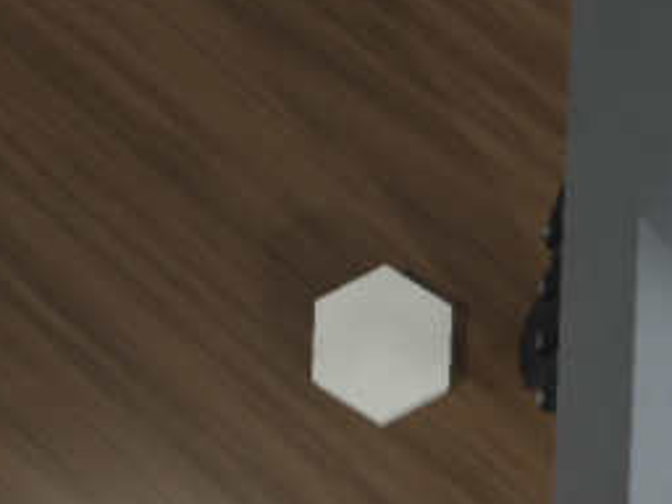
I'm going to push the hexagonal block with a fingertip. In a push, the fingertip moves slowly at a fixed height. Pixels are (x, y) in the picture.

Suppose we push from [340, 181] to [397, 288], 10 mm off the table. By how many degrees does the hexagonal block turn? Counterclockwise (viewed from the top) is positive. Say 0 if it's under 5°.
-24
